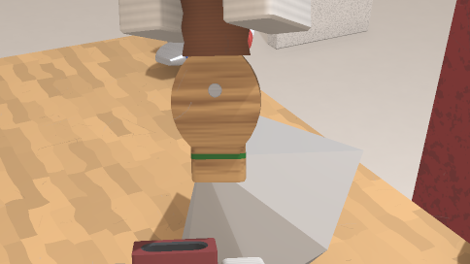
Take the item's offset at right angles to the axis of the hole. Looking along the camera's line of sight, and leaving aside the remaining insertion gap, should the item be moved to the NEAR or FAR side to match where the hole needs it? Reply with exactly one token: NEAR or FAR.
NEAR

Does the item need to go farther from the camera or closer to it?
Closer to the camera, by 2.9 mm.

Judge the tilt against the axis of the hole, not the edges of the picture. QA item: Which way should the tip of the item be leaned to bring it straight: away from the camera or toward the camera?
The tip should be leaned 2° away from the camera.

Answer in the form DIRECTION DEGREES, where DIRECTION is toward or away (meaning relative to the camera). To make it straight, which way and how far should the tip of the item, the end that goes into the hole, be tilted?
away 2

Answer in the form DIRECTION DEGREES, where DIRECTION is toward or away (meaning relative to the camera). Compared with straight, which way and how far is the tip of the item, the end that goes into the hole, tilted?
toward 2

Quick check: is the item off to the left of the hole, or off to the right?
It's off to the right.

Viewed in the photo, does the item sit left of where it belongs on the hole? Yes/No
No
